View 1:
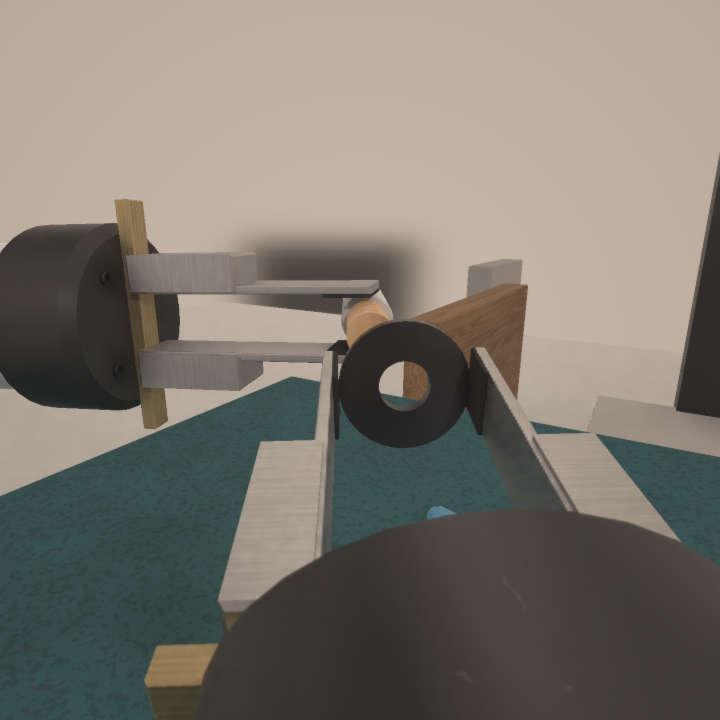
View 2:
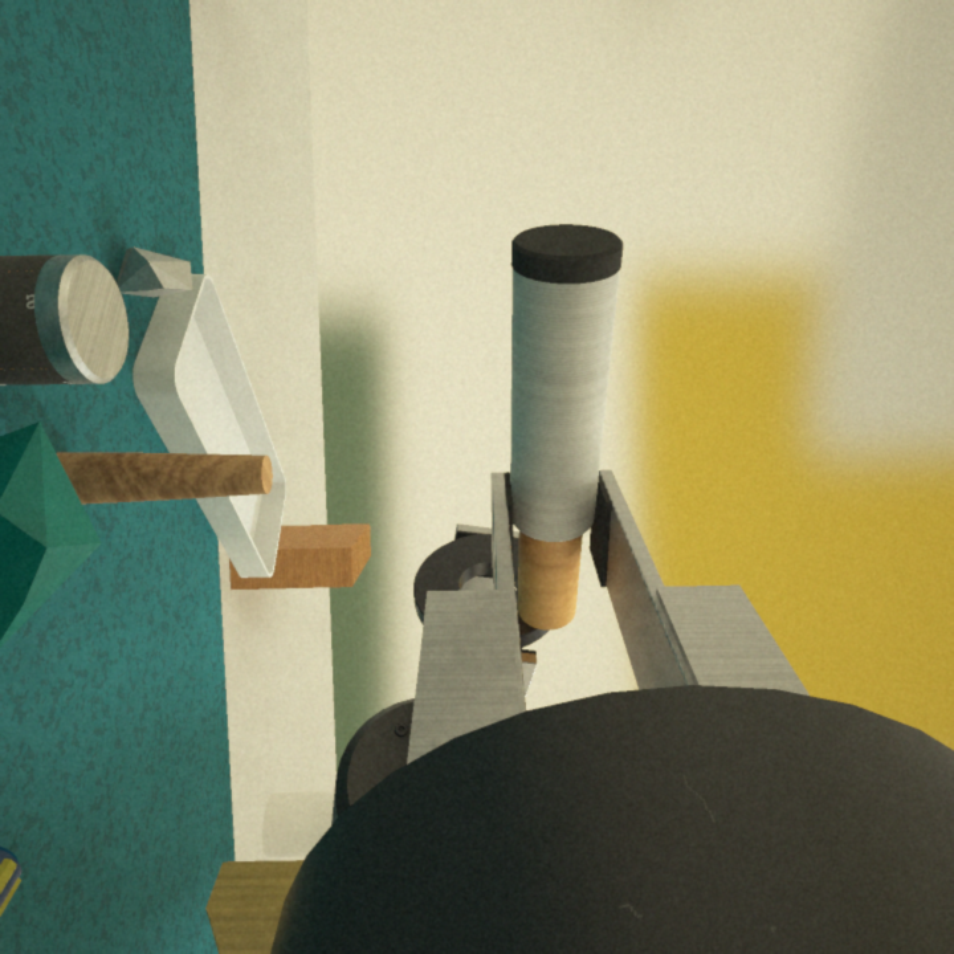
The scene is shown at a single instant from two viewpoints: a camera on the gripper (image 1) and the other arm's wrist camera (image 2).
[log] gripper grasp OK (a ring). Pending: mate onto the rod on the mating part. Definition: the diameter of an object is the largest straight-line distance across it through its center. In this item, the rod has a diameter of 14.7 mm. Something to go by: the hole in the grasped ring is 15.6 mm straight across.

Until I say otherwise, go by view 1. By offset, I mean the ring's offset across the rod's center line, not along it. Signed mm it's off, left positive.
-10.2 mm

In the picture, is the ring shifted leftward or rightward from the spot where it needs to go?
It's shifted rightward.

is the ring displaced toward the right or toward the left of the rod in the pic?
toward the right

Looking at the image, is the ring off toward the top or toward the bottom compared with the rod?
It's off toward the bottom of the image.
